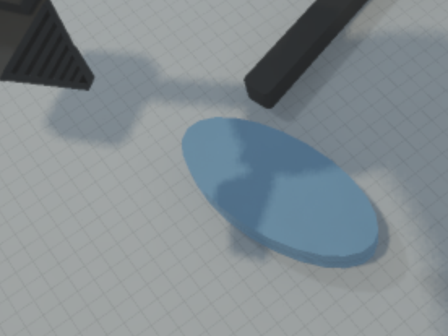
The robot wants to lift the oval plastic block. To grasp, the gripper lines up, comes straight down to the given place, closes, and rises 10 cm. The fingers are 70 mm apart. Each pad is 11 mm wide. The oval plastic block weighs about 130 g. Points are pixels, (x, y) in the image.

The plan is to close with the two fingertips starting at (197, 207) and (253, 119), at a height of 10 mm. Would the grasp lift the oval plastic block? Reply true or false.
true
